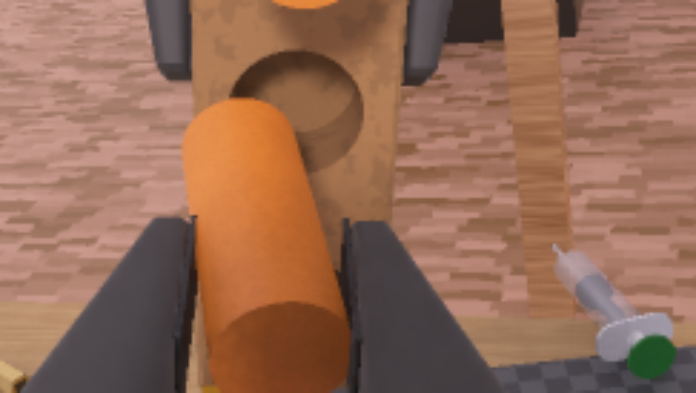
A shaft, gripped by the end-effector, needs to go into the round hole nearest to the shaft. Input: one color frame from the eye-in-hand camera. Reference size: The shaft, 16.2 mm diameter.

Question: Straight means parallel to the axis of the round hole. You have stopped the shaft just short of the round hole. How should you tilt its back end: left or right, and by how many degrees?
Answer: Left, 8.4°
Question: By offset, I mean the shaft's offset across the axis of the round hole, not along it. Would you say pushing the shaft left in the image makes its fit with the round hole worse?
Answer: Yes
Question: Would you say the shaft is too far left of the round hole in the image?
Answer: Yes
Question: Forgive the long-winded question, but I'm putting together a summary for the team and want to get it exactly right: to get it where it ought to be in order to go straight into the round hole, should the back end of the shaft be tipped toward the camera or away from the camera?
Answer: Toward
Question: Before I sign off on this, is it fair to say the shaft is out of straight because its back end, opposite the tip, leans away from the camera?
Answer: Yes
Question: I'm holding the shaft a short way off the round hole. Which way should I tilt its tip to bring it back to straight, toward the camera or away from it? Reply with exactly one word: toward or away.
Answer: away
